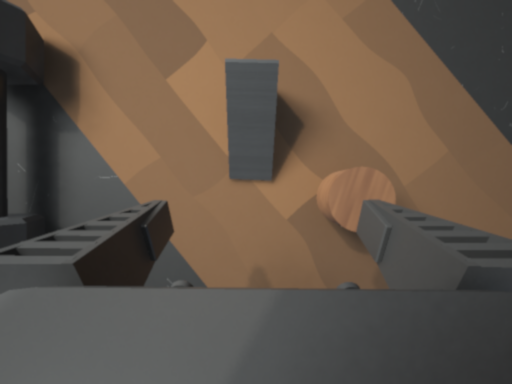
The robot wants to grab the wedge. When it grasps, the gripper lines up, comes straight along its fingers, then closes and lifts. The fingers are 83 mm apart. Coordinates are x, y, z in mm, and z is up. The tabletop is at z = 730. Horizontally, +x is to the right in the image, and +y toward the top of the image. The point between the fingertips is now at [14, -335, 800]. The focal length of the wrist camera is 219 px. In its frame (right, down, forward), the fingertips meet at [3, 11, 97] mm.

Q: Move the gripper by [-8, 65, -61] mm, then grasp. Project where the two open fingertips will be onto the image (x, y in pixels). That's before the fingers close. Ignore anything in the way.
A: [195, 115] and [310, 113]

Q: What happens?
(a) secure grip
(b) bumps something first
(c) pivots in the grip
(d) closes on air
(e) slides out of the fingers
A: a
